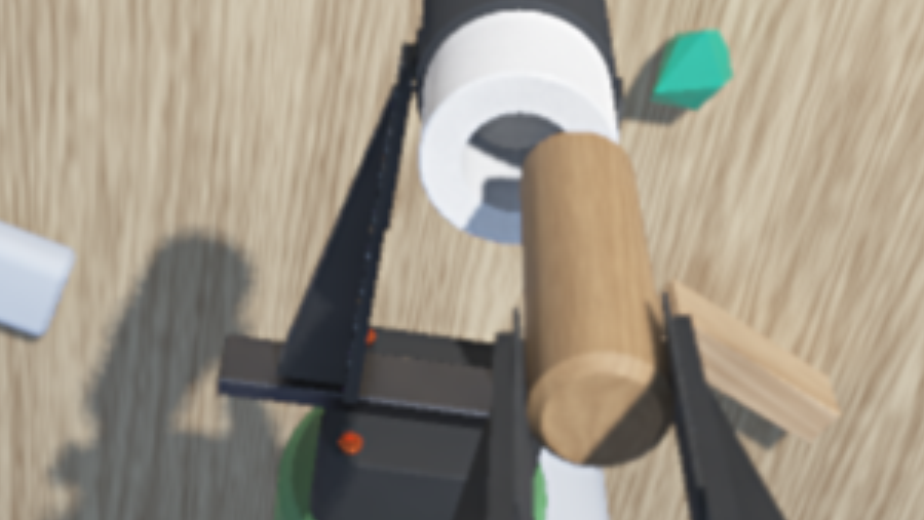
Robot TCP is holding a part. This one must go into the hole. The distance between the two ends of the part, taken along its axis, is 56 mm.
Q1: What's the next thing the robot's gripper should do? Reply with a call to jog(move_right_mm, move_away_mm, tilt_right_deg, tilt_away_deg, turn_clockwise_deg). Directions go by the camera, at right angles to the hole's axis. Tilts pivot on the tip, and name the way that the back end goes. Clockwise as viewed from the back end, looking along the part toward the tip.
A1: jog(-8.2, 0.1, 0, 3, 0)
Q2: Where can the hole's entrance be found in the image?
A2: x=519, y=163
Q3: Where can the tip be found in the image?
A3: x=576, y=176
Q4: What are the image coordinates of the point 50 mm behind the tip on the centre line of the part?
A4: x=598, y=389
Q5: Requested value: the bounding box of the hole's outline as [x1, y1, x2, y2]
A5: [460, 111, 577, 212]
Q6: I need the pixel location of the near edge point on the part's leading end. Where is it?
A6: x=574, y=135
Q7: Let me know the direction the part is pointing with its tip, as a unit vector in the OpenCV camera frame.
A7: [0.00, -0.57, 0.82]
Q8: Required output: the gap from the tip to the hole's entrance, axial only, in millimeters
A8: 5 mm
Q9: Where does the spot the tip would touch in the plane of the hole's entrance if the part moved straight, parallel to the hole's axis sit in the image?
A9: x=575, y=159
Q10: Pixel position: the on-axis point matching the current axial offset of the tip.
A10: x=519, y=181
